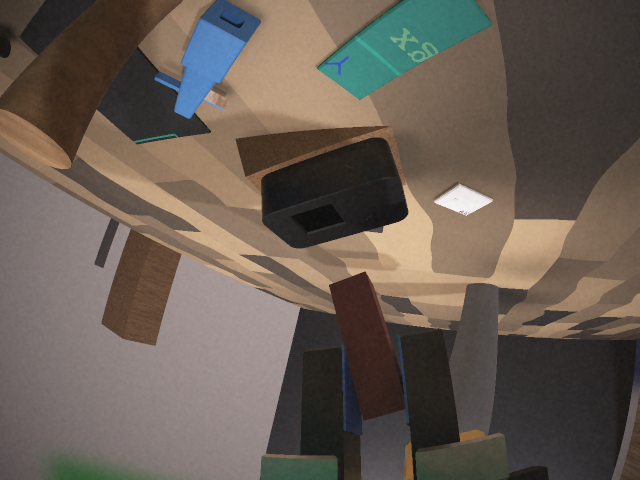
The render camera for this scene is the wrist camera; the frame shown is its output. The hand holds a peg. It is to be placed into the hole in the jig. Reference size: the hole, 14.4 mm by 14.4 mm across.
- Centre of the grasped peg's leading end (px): [352, 285]
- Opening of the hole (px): [318, 220]
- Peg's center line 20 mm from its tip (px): [367, 337]
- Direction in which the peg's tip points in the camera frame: [-0.21, -0.80, 0.57]
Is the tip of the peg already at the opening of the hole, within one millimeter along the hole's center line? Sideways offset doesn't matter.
No
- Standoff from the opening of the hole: 22.0 mm
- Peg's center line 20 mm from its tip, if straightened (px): [361, 340]
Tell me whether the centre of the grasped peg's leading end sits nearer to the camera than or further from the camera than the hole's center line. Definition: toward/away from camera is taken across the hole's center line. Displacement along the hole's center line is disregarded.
Further
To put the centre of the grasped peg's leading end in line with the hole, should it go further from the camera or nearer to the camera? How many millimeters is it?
10.8 mm nearer
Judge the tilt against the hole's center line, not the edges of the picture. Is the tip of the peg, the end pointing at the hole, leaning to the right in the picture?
No
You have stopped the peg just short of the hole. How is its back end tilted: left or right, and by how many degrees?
Right, 5.9°
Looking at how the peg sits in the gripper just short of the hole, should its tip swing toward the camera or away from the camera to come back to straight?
Its tip should swing 8.3° toward the camera.
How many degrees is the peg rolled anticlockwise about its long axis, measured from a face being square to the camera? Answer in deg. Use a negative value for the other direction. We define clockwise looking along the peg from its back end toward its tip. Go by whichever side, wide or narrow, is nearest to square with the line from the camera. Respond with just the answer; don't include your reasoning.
8.6
